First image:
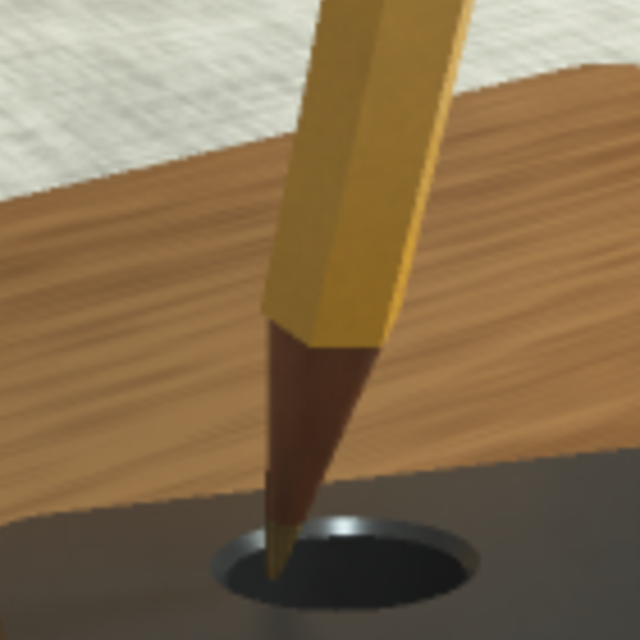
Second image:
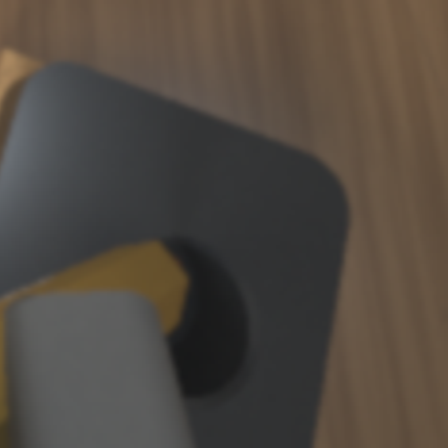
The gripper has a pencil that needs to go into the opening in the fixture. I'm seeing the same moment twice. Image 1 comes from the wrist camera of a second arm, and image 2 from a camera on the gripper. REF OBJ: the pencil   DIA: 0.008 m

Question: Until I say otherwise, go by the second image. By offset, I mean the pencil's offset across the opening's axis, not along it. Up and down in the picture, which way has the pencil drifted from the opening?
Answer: Up
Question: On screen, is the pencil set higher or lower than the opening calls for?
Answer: higher
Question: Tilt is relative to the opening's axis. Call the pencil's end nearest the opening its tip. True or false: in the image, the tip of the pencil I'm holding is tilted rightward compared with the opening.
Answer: True
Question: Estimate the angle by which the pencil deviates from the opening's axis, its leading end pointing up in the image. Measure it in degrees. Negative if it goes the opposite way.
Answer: -0.6
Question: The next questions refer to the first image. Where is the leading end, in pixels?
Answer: (272, 575)
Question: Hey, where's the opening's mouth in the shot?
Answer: (344, 561)
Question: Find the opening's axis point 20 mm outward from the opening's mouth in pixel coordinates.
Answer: (337, 241)
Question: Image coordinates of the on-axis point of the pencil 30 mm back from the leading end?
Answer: (370, 129)
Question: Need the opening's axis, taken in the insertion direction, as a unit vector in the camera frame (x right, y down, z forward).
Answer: [0.06, 0.94, 0.34]
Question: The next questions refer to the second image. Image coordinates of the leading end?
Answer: (178, 264)
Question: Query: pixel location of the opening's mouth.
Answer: (184, 320)
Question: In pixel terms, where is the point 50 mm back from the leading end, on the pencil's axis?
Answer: (69, 335)
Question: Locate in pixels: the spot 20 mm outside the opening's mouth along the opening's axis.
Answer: (233, 358)
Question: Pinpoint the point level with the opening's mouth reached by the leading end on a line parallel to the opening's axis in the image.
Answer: (177, 263)
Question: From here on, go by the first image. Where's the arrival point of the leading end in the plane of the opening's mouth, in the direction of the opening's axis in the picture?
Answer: (272, 582)
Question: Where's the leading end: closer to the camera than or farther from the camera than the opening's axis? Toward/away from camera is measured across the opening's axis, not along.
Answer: Closer
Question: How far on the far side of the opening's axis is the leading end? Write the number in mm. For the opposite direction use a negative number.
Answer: -3.3
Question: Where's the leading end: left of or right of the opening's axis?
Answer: Left
